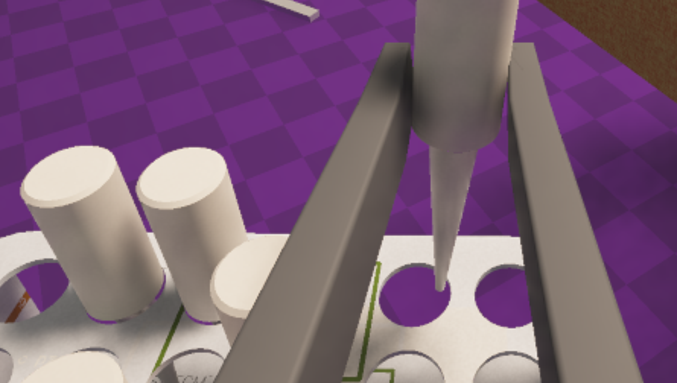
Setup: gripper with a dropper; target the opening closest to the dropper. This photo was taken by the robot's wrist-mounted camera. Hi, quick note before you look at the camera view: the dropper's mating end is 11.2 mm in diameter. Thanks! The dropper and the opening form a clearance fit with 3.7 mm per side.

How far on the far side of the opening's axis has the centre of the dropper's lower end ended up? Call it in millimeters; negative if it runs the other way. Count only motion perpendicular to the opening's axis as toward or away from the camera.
-3.4
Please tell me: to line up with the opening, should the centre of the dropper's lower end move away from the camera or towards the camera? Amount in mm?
3.4 mm away
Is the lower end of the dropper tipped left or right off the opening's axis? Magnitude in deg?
5° left
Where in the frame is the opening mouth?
(415, 293)
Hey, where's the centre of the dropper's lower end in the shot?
(439, 287)
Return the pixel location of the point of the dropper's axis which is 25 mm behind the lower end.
(446, 218)
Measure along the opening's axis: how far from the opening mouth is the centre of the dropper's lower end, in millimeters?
6.2 mm
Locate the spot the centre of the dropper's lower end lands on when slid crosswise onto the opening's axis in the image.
(413, 278)
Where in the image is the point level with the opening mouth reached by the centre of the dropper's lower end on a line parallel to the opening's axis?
(440, 302)
